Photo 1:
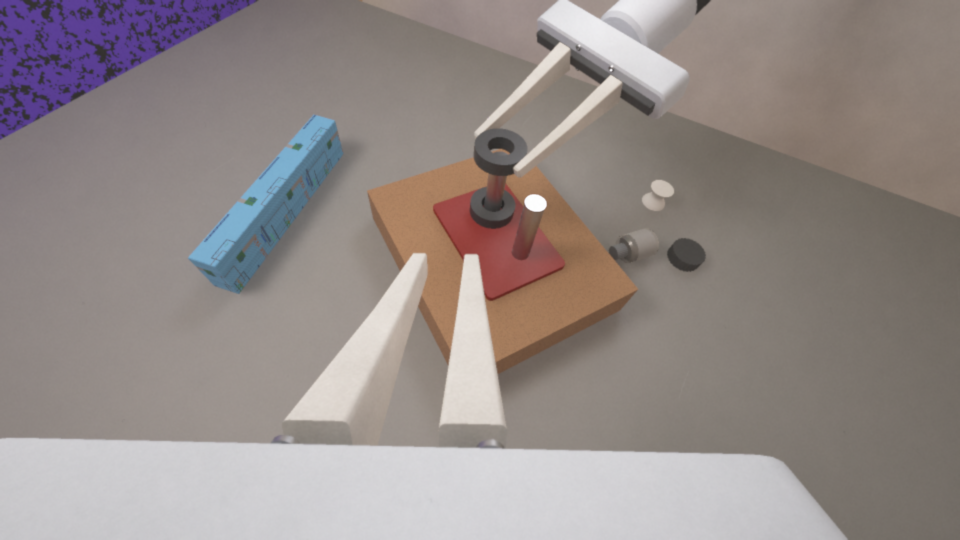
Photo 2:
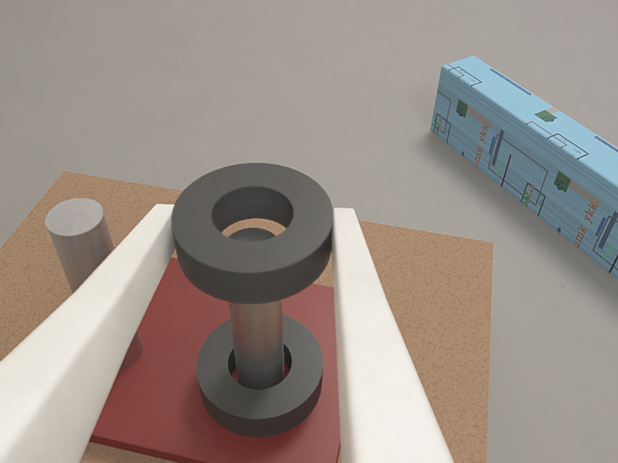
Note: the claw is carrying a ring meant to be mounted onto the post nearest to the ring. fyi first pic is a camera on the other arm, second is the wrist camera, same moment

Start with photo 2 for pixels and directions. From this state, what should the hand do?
It's lined up and straight, so slide it straight on.
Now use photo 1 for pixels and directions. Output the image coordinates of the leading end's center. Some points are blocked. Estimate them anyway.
(499, 157)
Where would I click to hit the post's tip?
(500, 158)
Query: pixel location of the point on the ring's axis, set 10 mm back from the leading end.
(500, 147)
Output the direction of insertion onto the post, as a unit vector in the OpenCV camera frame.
[-0.09, 0.53, 0.84]
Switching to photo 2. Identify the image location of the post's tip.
(251, 247)
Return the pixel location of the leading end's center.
(254, 245)
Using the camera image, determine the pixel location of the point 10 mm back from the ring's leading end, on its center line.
(253, 217)
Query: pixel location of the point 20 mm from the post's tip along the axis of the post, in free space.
(247, 190)
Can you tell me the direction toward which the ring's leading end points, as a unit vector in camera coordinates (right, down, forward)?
[-0.01, 0.72, 0.70]
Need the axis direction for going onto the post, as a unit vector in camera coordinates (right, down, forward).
[-0.01, 0.72, 0.70]
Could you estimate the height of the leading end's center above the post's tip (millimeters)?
0.1
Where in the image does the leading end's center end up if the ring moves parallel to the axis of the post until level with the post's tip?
(254, 245)
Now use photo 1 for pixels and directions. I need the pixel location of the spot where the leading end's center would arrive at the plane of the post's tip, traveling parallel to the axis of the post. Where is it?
(499, 157)
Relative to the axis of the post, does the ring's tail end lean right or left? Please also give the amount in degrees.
0°
